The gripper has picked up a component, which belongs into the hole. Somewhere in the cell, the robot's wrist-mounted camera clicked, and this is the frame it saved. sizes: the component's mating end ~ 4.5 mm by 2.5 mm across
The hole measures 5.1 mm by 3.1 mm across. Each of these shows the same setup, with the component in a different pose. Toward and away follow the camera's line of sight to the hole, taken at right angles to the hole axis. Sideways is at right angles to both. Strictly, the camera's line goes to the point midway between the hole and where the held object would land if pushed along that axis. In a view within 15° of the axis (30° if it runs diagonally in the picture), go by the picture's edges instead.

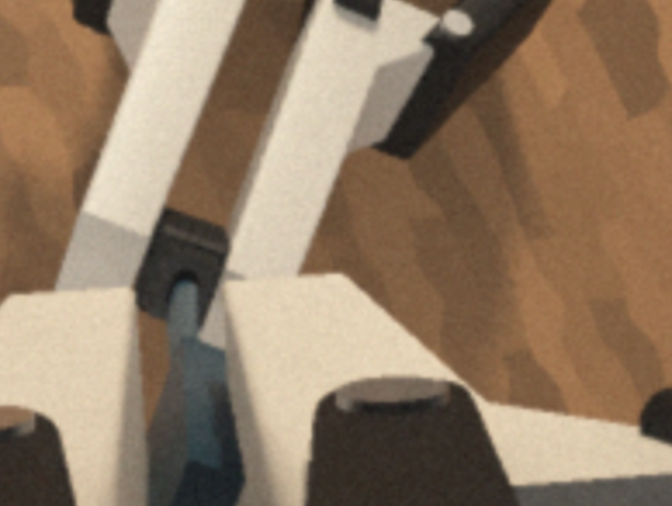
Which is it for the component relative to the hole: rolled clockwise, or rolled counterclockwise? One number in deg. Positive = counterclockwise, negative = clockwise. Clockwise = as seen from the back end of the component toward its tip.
0

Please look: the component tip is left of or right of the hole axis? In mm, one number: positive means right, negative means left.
-0.3

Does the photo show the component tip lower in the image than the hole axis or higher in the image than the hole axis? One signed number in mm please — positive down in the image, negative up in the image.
-0.1

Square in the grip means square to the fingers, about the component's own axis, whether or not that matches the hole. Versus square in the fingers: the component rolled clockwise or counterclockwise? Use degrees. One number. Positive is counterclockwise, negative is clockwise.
-23
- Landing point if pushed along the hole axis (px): (180,291)

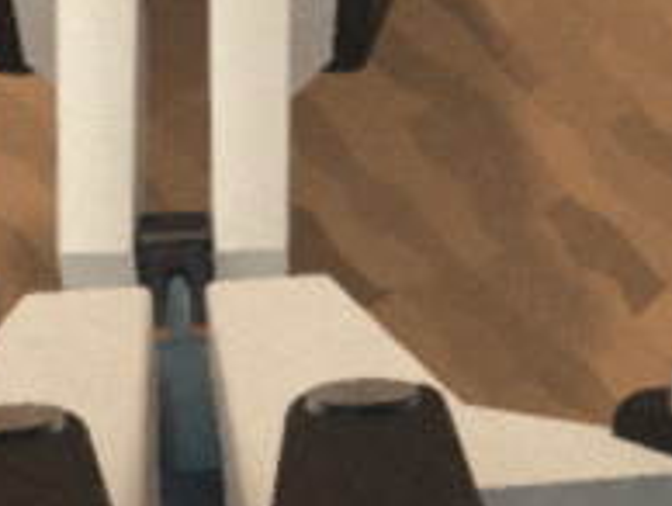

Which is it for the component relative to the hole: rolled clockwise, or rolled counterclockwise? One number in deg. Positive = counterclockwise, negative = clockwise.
0

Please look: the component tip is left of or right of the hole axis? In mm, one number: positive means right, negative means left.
0.0

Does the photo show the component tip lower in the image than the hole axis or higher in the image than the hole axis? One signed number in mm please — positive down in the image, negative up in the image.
-0.2

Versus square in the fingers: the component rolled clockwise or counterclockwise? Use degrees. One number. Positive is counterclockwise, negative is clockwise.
0
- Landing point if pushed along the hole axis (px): (178,290)

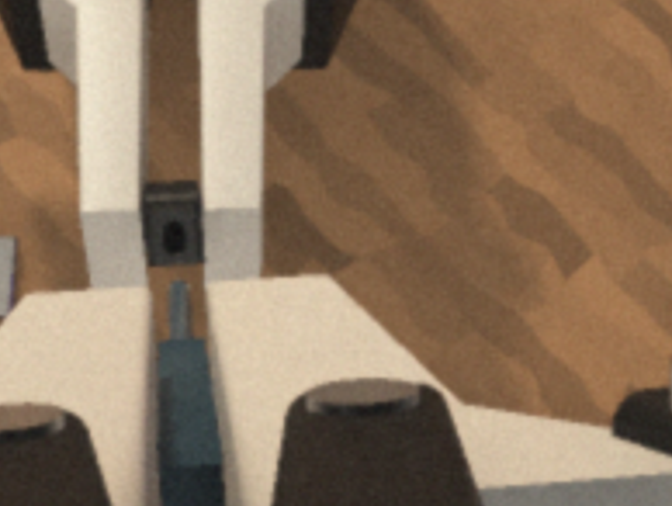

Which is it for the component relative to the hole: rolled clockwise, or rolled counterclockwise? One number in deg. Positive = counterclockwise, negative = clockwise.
0

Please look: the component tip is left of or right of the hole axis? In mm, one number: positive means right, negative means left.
0.0

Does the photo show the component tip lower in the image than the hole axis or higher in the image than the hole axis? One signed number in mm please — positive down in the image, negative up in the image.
0.0

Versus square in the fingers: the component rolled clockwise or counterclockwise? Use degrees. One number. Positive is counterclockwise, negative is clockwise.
0
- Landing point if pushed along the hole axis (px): (174,238)

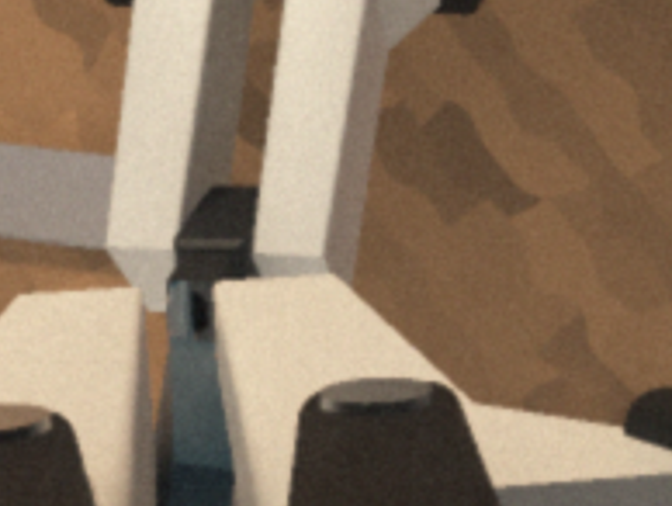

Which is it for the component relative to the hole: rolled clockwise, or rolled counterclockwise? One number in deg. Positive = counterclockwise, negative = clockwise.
-13

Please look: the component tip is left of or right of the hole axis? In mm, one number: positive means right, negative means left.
-2.4

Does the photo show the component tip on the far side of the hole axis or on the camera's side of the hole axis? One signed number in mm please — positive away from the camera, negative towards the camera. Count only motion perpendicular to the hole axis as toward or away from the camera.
-3.9

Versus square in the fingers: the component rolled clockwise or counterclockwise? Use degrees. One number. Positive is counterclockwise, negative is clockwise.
-13
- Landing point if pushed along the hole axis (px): (192,277)

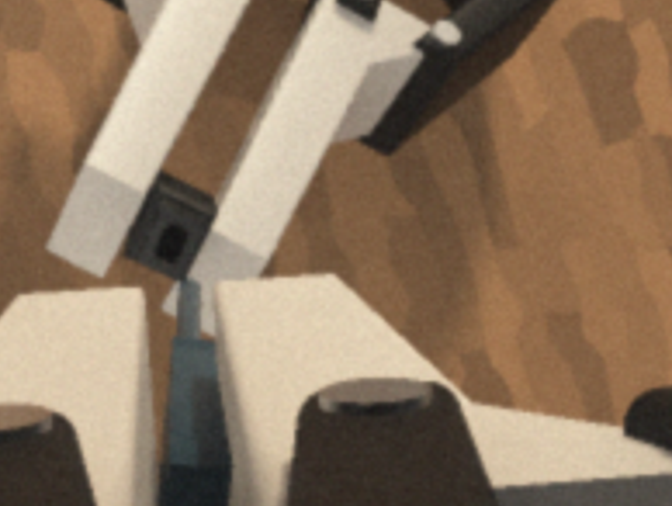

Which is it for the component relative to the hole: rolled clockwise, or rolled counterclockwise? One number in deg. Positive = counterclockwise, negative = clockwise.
+19

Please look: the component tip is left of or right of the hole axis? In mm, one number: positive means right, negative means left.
+1.7

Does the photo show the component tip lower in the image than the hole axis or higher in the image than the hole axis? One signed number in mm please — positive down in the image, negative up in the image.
+3.0

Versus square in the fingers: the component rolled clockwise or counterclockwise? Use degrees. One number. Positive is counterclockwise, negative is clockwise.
-10
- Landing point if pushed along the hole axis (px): (185,266)

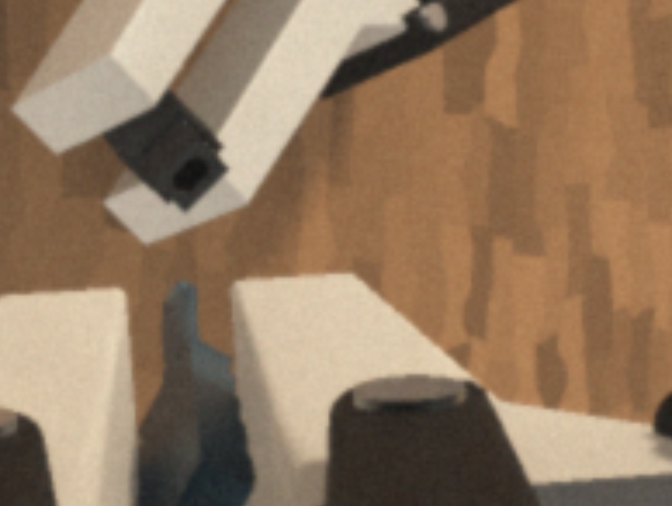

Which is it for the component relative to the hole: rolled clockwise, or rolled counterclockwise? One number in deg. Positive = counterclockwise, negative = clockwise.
+16

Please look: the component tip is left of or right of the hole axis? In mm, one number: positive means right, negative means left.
-7.5

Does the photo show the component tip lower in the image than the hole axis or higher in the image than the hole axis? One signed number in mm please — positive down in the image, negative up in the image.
+6.9

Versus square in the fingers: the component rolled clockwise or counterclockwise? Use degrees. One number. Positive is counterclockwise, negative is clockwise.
-32
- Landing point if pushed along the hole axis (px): (136,232)

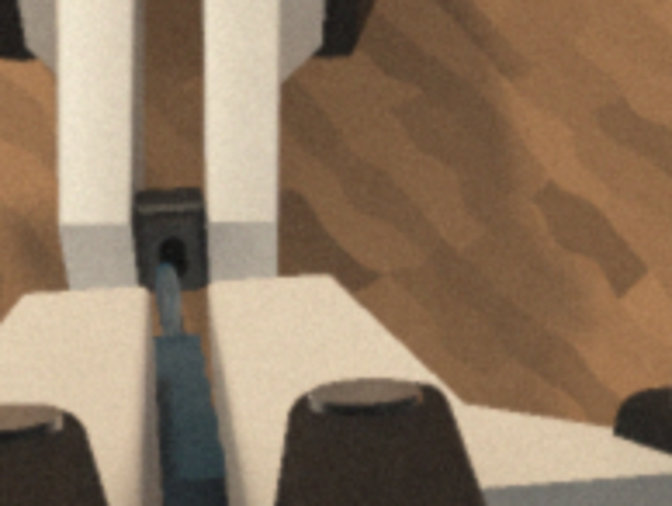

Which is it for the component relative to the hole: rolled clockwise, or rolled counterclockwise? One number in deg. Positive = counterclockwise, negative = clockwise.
0

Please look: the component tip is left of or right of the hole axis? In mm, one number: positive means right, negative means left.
-0.9

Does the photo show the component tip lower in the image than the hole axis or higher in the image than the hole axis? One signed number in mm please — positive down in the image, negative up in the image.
+0.9

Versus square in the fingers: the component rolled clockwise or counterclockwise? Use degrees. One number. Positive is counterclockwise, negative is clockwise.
0
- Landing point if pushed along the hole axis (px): (166,266)

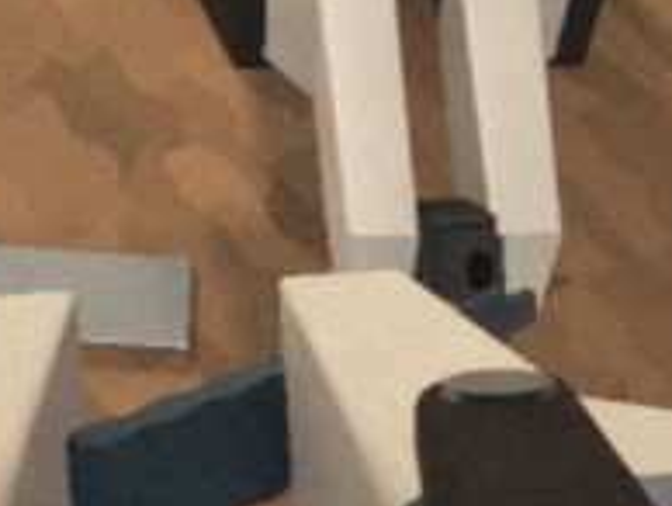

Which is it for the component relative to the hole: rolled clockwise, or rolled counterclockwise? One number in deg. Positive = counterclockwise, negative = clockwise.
0

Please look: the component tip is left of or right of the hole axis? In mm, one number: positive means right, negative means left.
+1.0

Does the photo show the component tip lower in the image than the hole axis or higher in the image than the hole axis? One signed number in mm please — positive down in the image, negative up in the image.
+1.0

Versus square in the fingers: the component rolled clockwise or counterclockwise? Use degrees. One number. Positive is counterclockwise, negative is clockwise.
-1
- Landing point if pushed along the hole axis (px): (488,279)
